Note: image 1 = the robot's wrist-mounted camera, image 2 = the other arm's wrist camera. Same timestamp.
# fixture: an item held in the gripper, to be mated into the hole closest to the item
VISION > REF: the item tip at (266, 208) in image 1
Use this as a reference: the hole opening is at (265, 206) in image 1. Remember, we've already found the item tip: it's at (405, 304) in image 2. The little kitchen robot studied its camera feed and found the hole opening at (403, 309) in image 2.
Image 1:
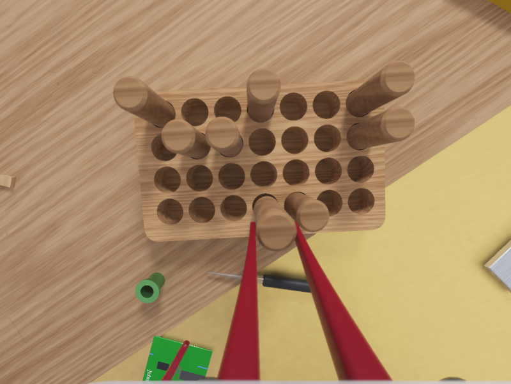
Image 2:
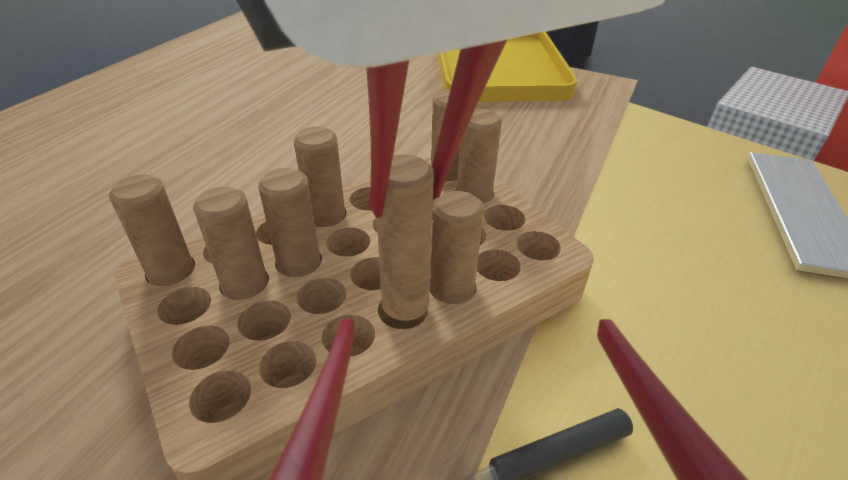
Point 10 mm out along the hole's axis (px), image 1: (266, 208)
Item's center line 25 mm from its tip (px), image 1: (269, 215)
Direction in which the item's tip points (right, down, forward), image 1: [0.00, -0.07, 1.00]
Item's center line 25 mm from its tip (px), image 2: (405, 258)
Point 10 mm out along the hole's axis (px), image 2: (402, 292)
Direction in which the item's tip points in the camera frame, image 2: [-0.02, 0.75, 0.66]
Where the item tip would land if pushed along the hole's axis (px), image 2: (405, 310)
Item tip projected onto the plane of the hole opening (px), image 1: (266, 207)

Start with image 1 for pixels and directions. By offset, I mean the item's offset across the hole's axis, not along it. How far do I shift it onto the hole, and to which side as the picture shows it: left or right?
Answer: 0.7 mm to the left

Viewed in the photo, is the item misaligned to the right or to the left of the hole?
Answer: Right

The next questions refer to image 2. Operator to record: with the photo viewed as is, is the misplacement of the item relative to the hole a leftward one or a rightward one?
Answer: Rightward
